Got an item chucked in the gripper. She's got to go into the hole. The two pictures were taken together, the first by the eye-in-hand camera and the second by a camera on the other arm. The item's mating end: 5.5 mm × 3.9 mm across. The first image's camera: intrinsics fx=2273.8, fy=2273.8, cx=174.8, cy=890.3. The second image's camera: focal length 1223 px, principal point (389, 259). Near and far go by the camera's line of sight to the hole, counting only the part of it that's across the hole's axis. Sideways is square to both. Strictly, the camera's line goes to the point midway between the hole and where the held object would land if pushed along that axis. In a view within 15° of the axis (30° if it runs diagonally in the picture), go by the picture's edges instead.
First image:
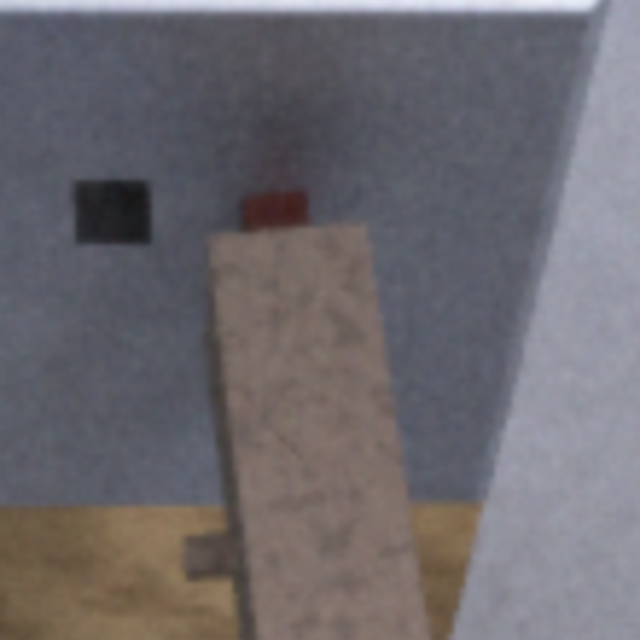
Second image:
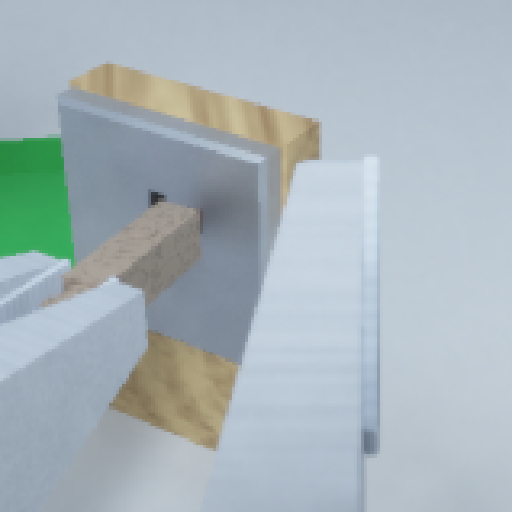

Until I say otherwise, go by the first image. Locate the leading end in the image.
(272, 219)

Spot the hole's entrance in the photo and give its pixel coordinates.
(112, 213)

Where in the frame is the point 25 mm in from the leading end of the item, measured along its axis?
(321, 577)

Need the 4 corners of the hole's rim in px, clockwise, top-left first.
(72, 180), (149, 180), (150, 245), (76, 245)

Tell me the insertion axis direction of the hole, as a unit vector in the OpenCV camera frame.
[0.00, -0.93, 0.36]

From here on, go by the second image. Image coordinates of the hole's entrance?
(158, 205)

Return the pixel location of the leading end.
(193, 218)

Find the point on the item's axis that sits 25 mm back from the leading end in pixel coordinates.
(127, 273)

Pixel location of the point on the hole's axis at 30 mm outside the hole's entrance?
(62, 265)

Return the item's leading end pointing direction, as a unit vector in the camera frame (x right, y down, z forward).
[0.40, -0.46, 0.79]

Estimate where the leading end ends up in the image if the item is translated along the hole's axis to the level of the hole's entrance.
(194, 218)

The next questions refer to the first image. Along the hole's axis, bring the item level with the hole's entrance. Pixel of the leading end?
(272, 215)

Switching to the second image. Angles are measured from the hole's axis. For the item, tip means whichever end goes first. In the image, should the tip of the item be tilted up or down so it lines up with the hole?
down

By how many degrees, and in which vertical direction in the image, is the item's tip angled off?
3.8° up

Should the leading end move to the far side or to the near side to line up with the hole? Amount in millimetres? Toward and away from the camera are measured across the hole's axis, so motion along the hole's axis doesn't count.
Far side, 7.3 mm

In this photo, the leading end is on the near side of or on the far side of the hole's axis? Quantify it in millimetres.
Near side, 7.3 mm

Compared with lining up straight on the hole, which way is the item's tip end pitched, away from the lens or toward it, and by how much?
Away from the lens, 4.1°

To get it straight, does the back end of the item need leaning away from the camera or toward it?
Away from the camera

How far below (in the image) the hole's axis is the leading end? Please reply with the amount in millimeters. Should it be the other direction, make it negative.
6.6

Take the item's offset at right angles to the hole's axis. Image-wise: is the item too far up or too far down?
Too far down

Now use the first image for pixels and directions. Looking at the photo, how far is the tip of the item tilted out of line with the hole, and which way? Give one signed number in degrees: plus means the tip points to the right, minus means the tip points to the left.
-5.6°

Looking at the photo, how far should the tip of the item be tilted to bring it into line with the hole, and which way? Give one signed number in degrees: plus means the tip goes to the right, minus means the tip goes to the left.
5.6°

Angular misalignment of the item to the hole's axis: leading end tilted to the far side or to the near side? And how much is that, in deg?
Near side, 0.2°
